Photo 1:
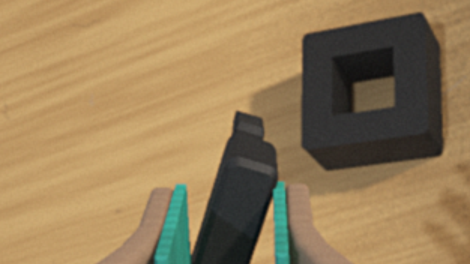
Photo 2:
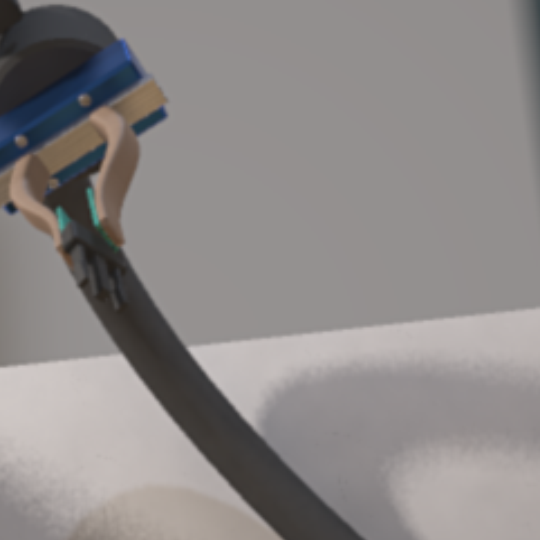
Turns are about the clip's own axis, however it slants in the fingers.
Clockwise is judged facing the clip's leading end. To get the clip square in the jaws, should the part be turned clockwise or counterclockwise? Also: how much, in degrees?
19° clockwise
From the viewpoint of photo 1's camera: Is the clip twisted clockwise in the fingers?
yes
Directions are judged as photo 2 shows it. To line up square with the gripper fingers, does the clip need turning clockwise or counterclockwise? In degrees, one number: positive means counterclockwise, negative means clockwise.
-19
